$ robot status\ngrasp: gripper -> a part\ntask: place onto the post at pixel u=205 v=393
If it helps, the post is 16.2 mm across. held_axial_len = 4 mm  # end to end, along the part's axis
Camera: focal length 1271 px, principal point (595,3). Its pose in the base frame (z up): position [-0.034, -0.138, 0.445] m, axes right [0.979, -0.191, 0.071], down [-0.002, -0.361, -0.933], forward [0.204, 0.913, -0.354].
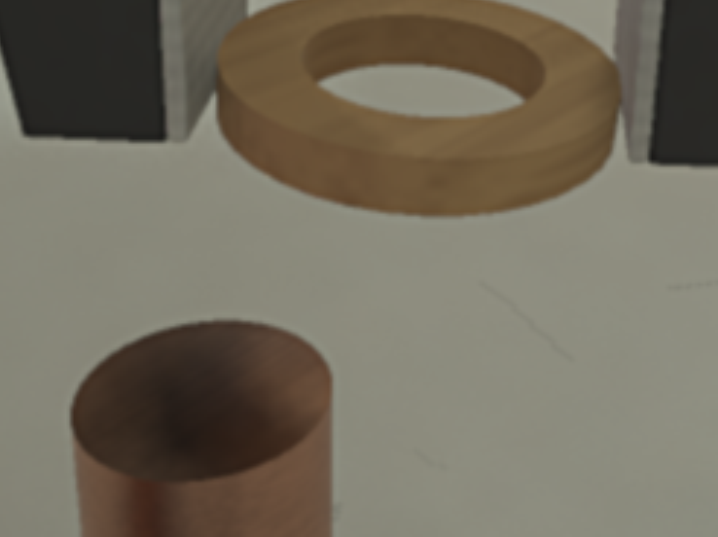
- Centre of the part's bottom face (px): (420,115)
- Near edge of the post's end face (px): (194,481)
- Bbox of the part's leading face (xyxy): [216, 36, 613, 218]
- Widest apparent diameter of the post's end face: 265 px
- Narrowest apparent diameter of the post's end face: 158 px
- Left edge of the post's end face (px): (71,402)
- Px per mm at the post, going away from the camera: 10.0
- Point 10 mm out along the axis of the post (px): (199,260)
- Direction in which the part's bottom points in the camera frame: [-0.14, 0.93, 0.35]
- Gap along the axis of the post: 13 mm
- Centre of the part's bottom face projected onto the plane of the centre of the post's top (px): (416,266)
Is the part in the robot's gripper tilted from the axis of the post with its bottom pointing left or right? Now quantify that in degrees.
Left, 4 deg
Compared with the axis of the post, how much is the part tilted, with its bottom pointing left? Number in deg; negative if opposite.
4
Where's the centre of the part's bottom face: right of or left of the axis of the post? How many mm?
Right, 15 mm
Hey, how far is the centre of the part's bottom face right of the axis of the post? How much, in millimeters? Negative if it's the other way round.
15
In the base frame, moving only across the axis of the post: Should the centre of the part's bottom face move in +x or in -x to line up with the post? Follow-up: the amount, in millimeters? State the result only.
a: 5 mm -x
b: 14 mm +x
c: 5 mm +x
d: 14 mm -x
d
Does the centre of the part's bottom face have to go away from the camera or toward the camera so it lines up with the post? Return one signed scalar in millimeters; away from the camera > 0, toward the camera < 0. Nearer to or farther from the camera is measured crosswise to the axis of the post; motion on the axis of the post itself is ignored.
-14
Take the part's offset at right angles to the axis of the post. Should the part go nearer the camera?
Yes
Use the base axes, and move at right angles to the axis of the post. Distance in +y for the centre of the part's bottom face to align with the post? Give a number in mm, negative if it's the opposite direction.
-14
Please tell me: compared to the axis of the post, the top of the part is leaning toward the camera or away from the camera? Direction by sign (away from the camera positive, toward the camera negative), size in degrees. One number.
-1
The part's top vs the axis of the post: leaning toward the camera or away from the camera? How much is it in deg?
Toward, 1 deg
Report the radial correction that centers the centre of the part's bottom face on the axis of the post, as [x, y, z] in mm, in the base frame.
[-14.4, -13.8, 0.0]
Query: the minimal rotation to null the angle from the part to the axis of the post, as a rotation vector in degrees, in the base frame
[-1, -4, 0]
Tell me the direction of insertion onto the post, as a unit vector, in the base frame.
[0.00, 0.00, -1.00]
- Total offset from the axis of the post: 20 mm
